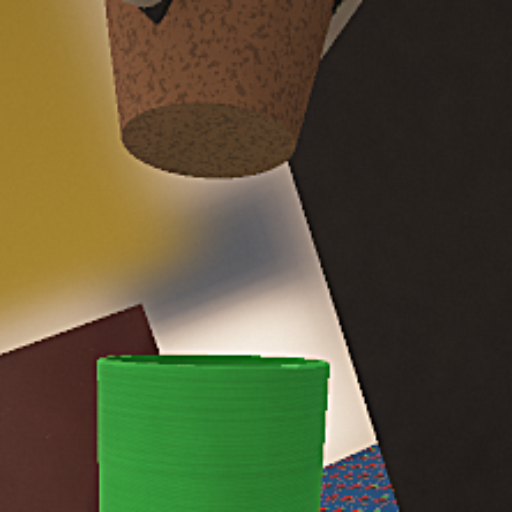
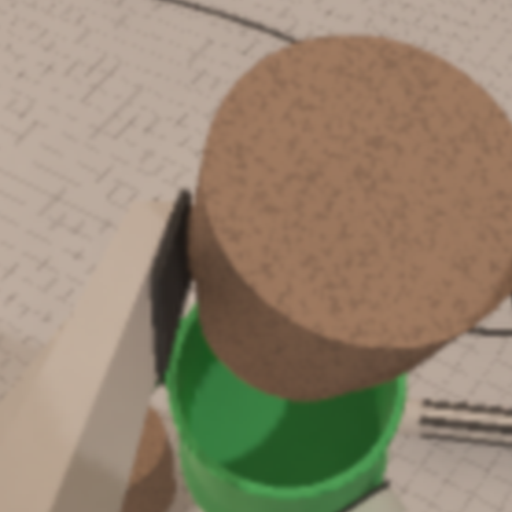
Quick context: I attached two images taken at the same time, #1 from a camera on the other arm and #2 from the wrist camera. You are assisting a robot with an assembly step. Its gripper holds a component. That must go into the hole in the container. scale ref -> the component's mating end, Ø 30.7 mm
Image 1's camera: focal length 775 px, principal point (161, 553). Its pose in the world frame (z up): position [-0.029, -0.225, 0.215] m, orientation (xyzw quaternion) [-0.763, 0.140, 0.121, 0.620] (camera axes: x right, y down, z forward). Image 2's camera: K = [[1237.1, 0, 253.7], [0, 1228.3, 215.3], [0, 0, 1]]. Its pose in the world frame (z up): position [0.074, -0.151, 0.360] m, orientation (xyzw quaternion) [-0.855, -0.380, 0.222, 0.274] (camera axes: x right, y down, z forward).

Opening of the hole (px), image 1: (212, 359)
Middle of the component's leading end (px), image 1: (207, 144)
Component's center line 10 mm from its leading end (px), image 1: (213, 68)
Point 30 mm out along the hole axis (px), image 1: (219, 131)
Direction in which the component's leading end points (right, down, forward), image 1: [-0.07, 0.99, 0.10]
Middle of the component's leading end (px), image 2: (298, 301)
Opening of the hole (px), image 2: (286, 376)
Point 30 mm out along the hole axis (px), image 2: (289, 318)
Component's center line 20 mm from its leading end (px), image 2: (339, 237)
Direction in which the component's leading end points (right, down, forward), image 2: [-0.18, 0.40, 0.90]
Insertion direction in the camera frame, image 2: [0.01, 0.35, 0.94]
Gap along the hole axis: 28.8 mm
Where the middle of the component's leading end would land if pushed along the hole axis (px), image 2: (294, 358)
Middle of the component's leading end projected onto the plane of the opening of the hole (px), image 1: (202, 358)

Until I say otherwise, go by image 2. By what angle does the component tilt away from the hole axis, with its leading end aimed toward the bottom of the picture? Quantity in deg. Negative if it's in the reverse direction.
+3.5

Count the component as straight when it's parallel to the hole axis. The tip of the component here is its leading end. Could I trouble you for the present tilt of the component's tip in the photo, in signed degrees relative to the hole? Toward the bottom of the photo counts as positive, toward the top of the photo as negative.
+3.5°

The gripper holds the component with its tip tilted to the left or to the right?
The tip is tilted to the left.

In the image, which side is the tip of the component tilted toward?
Left

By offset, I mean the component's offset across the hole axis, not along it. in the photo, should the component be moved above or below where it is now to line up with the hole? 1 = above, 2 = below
2
